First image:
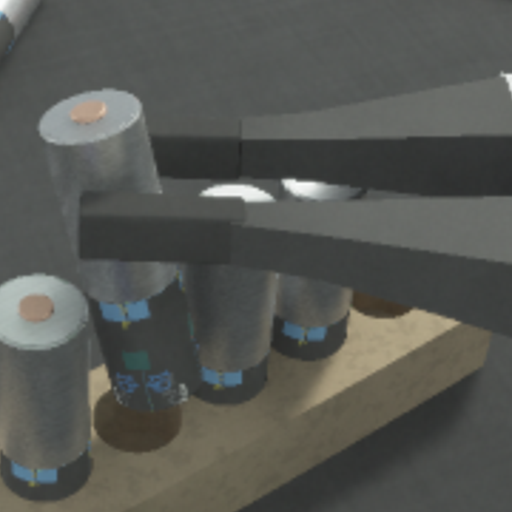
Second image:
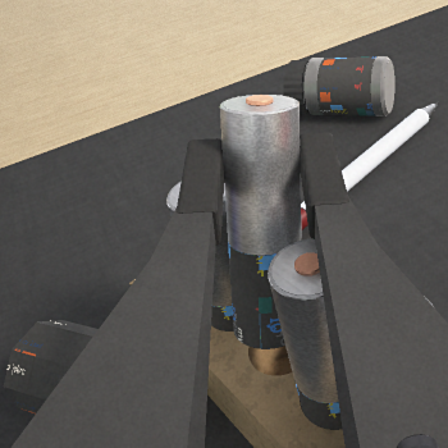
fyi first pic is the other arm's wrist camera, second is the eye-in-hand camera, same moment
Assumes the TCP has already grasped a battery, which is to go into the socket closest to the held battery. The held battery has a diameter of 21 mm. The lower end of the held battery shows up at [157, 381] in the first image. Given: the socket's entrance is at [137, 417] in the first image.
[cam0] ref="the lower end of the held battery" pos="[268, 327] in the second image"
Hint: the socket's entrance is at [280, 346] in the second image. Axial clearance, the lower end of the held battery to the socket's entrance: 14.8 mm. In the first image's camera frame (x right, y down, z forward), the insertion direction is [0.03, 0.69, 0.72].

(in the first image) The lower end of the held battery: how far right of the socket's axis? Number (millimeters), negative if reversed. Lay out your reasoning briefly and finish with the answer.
Lower end at [157, 381], socket at [137, 417]
Gap along the axis ≈ 14.8 mm
Pushed straight in, it lands at [156, 422]
Its miss has a component of 19.3 px right
Scale that way ≈ 4.26 px/mm
Offset = 19.3 / 4.26 = 4.5 mm
=> +4.5

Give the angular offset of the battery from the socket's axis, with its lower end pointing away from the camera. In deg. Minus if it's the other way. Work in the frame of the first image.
-9

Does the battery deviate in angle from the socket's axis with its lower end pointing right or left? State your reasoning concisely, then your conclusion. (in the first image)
Lower end at [157, 381]
50 mm back along its center line: [110, 198]
If it were straight, that would be at [162, 218]
The difference has a component of 52.9 px left
At about 4.91 px/mm, that's 52.9 / 4.91 = 10.8 mm
Its tail end leans asin(10.8 / 50) = 12° that way, so its lower end points right
=> right

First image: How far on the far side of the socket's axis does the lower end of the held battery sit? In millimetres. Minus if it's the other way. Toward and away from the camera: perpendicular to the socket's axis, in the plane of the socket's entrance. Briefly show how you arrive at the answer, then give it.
The first image: lower end at [157, 381], socket at [137, 417]
The second image: lower end at [268, 327], socket at [280, 346]
Let g be the gap along the axis, d the offset away from the first image's camera, and s the offset to the right in the first image
s ≈ 4.5 mm
In the first image it looks 8.1 mm out along the axis: 0.63 g + 0.77 d - 0.01 s = 8.1
In the second image it looks -2.2 mm across the axis (right is positive): 0.99 d - 0.14 s = -2.2
Solving: g = 14.9 mm, d = -1.6 mm
=> -1.6
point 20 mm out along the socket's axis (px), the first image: [138, 360]
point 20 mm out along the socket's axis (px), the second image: [269, 303]
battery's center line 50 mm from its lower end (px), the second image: [262, 173]
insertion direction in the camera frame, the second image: [0.16, 0.84, 0.51]
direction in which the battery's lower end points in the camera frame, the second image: [0.02, 0.95, 0.31]
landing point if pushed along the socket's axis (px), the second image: [277, 359]
